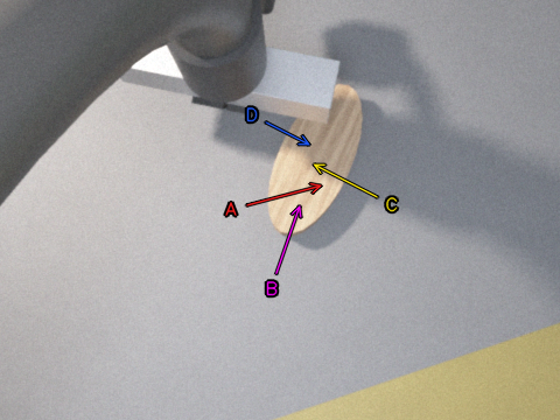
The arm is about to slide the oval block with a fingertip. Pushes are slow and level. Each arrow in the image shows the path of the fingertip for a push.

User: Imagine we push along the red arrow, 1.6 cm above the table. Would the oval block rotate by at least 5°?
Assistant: Yes.

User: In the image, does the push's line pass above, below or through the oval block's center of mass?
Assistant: Below it

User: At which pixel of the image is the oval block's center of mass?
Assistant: (315, 161)

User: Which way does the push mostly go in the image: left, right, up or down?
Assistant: right
